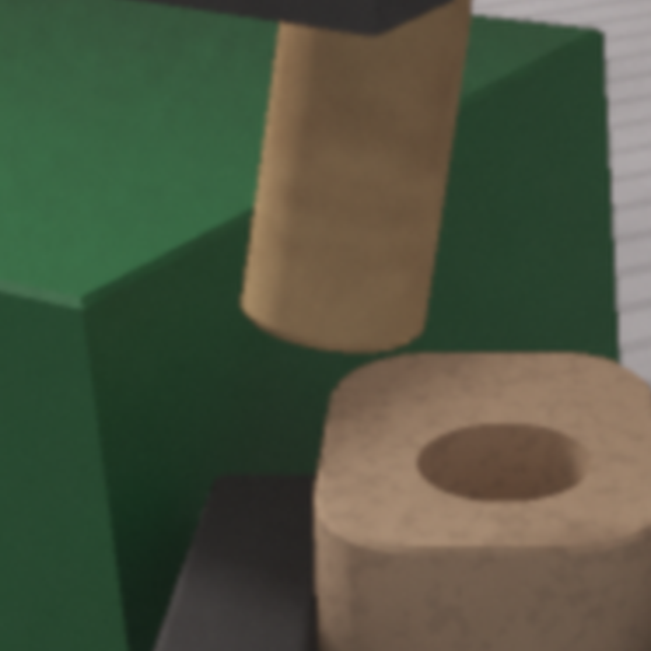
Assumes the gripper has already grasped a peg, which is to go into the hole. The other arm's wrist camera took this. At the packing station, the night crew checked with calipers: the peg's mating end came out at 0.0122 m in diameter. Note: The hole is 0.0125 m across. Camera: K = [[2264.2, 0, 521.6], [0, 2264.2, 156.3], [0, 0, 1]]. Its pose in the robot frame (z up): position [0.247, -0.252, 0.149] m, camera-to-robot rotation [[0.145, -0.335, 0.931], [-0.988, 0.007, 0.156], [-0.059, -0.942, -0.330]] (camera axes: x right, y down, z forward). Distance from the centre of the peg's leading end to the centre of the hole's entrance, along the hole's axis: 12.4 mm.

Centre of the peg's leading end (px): (332, 324)
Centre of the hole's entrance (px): (504, 461)
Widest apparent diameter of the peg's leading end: 159 px
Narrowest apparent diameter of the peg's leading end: 49 px
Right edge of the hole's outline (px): (592, 459)
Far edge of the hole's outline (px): (501, 422)
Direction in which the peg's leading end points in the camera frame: [-0.15, 0.96, 0.23]
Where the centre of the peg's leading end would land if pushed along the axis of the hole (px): (336, 489)

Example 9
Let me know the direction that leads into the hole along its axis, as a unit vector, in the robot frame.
[-0.01, 0.06, -1.00]

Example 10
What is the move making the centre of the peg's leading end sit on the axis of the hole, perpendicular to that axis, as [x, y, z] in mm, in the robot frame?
[6.0, -10.8, -0.7]

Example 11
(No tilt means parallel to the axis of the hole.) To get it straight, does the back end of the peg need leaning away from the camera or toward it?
Toward the camera

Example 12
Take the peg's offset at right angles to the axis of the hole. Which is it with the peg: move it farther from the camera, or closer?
Move it farther from the camera, 3.8 mm.

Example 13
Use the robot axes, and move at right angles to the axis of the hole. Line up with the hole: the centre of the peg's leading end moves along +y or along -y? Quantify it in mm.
-y, 10.8 mm

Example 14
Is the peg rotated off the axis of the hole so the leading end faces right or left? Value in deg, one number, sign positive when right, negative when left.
-9

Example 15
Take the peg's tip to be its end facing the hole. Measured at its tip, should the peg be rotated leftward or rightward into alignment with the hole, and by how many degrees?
Rightward, 9°

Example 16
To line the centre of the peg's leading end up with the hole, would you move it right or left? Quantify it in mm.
Right, 11.8 mm

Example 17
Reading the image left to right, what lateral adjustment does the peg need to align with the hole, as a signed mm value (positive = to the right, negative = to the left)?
+11.8 mm

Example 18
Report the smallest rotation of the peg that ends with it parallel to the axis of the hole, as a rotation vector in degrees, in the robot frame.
[-8, -7, 0]
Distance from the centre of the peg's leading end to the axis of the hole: 12.4 mm
